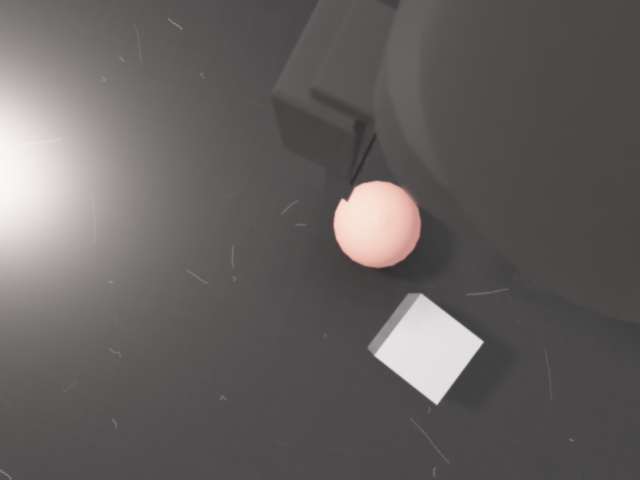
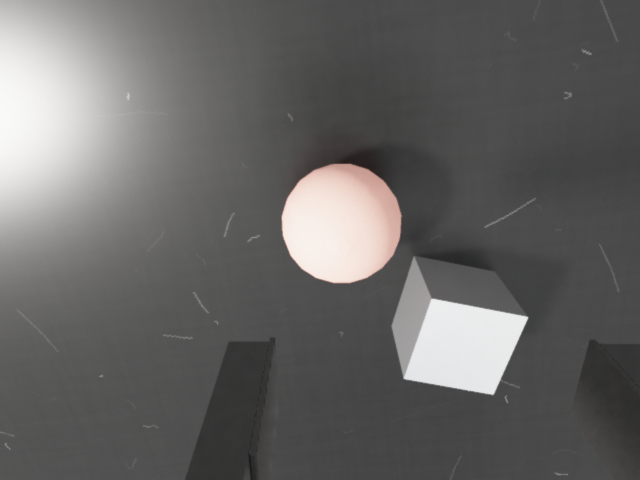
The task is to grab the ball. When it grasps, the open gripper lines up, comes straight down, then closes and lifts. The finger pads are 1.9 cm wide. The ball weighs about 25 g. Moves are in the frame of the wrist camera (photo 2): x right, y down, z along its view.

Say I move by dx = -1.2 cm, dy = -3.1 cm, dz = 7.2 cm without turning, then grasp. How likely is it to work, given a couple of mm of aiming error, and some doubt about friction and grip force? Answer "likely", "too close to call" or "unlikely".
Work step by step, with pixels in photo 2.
Open fingertips: (261, 230) and (434, 231)
Their height above the table: 2.6 cm
Way in: clear.
The fingers overlap it by 1.7 cm from their tips.
Width at the pads: 4.0 cm
Once gripped, the pads press on it about 10° from head-on.
Weight: about 25 g
Center of mass: (341, 223), 0.1 cm horizontally from the middle of where it's gripped
The pads can hold that.
Answer: likely

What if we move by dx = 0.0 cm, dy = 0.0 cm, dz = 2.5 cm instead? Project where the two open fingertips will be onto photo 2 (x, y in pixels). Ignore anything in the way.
(285, 347) and (526, 349)

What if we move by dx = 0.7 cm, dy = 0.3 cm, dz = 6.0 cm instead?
(315, 330) and (501, 331)
